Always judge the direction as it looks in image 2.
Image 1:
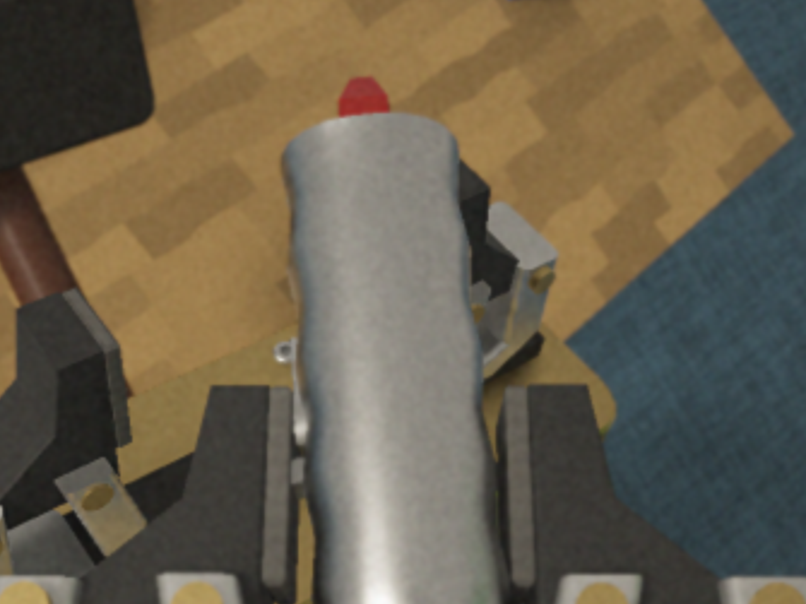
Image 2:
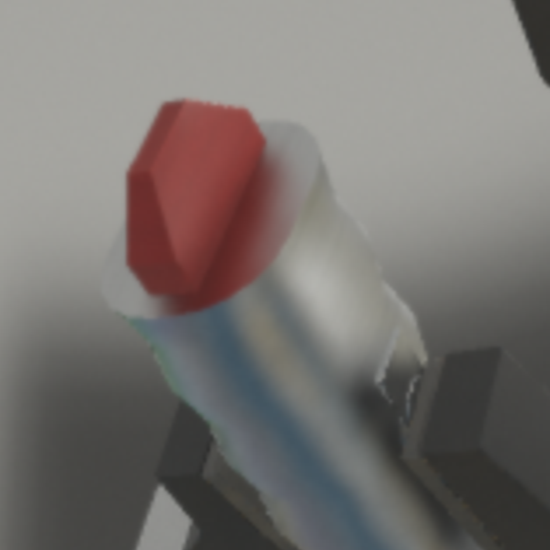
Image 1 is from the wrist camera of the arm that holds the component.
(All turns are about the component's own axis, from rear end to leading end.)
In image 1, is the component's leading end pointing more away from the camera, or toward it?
away
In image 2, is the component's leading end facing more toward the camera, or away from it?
toward
